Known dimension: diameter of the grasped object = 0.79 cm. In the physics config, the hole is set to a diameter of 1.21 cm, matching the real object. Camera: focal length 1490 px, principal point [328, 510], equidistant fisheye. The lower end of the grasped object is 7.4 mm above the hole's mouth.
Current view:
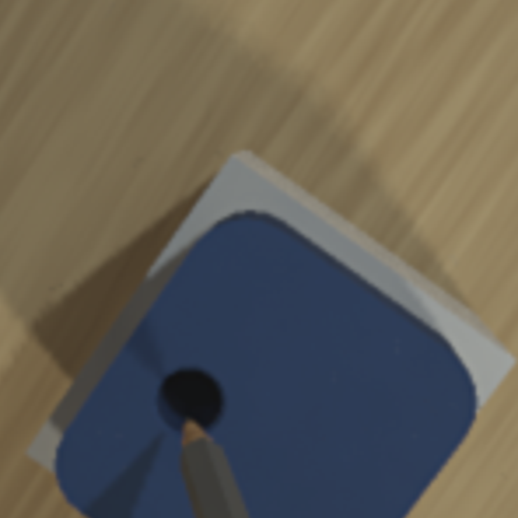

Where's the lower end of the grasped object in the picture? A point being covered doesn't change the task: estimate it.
[187, 418]
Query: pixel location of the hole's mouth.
[188, 401]
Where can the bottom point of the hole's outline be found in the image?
[189, 434]
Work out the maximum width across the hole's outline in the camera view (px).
66
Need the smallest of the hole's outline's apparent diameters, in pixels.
64
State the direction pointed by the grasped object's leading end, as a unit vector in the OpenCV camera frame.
[-0.21, -0.41, 0.89]
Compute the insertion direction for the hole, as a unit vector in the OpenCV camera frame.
[-0.01, -0.25, 0.97]
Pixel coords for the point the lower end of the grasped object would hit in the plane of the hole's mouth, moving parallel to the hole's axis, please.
[190, 410]
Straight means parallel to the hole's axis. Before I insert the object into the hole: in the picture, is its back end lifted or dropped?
Dropped
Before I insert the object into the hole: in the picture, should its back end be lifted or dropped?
Lifted
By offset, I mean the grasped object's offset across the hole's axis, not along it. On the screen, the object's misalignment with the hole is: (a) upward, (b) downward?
(b) downward
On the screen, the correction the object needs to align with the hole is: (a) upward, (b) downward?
(a) upward
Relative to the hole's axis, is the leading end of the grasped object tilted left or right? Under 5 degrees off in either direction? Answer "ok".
Left
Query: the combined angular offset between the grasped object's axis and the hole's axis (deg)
15
